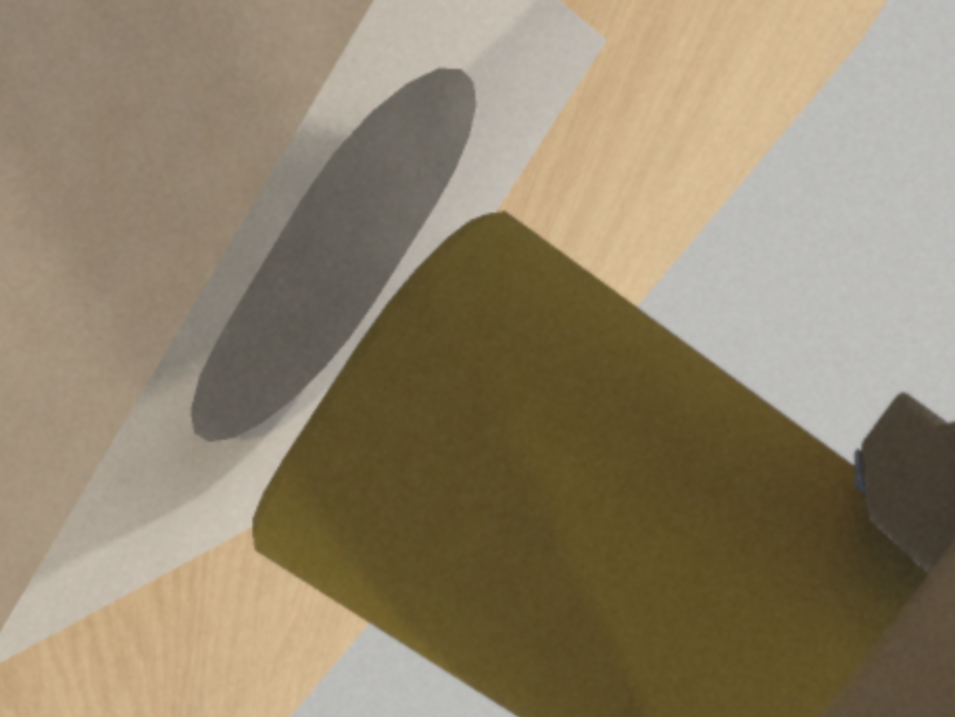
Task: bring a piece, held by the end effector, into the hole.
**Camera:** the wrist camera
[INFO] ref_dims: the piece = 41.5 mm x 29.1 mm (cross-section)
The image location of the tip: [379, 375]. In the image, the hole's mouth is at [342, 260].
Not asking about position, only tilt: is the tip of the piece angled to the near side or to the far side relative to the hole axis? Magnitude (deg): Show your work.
Tip at [379, 375]
50 mm back along its center line: [785, 652]
If it were straight, that would be at [789, 654]
The difference has a component of 3.8 px to the far side
At about 2.01 px/mm, that's 3.8 / 2.01 = 1.9 mm
Its rear end leans asin(1.9 / 50) = 2° that way, so its tip points to the near side
Answer: near side, 2 degrees

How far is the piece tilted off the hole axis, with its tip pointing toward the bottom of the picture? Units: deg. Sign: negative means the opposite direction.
0

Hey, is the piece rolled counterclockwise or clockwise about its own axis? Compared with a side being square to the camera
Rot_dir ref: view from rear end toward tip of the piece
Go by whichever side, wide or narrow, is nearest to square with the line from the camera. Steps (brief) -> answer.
Across its tip, its midline runs from [279, 525] to [485, 215]
Square to the camera, that would run from [253, 536] to [497, 224]
So it's rolled about 20° counterclockwise
Answer: counterclockwise

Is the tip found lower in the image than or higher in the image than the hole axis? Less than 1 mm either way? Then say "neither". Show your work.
Tip at [379, 375], hole at [342, 260]
Gap along the axis ≈ 7.8 mm
Pushed straight in, it lands at [310, 328]
Its miss has a component of 74.9 px toward the bottom of the picture
Scale that way ≈ 10.52 px/mm
Offset = 74.9 / 10.52 = 7.1 mm
Answer: lower

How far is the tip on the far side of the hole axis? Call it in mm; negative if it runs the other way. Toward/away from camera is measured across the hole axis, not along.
+4.6

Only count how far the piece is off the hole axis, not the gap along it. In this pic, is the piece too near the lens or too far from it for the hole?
Too far
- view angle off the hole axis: 72 degrees
